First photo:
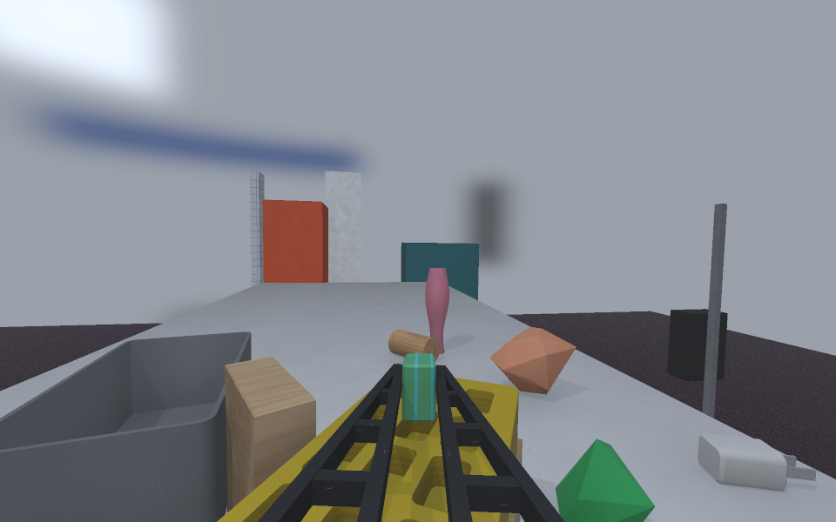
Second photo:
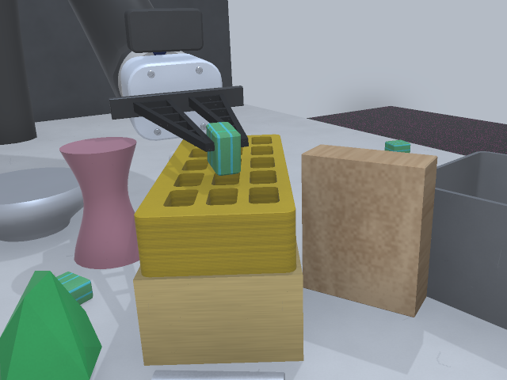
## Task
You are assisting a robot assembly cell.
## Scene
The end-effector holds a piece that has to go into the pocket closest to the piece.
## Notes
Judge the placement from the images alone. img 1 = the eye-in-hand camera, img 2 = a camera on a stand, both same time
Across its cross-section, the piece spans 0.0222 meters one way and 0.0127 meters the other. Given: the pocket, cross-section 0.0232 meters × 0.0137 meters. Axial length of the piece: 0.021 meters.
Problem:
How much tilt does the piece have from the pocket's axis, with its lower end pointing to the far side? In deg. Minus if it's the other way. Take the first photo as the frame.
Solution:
-7

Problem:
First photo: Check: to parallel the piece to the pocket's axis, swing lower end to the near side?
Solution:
No

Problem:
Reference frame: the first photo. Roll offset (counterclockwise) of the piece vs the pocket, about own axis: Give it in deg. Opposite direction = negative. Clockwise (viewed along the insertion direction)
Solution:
+19

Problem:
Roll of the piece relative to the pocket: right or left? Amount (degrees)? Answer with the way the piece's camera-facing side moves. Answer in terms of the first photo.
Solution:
19° right

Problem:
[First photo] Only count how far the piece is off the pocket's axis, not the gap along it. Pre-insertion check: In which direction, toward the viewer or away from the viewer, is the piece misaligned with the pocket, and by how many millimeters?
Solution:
Toward the viewer, 1.6 mm

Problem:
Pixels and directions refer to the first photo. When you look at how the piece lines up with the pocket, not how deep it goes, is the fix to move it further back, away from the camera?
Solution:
Yes
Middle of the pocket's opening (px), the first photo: (417, 423)
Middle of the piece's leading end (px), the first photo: (419, 411)
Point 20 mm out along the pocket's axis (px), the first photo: (417, 374)
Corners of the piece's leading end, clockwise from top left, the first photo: (406, 402), (431, 403), (433, 422), (404, 421)
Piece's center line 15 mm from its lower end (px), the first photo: (419, 373)
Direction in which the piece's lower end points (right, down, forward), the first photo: [-0.01, 1.00, -0.07]
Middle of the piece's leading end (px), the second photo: (223, 167)
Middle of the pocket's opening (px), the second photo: (226, 178)
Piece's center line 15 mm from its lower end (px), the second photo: (223, 139)
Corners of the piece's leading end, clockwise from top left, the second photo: (208, 161), (228, 159), (239, 173), (218, 176)
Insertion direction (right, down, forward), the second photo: [0.04, 0.95, 0.31]
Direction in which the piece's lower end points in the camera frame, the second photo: [-0.01, 0.91, 0.42]
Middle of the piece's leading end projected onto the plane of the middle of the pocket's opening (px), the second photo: (224, 177)
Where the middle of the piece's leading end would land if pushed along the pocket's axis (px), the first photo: (418, 425)

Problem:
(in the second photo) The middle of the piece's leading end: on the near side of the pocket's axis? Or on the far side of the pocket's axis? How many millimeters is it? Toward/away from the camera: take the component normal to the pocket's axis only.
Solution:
1.3 mm to the far side

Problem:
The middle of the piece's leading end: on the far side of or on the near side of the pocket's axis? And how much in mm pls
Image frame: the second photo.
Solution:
1.3 mm to the far side

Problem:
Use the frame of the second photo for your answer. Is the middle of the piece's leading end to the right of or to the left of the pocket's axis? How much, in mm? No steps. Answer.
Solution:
1.0 mm left

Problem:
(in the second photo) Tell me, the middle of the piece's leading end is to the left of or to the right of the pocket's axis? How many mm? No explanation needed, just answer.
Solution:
1.0 mm left
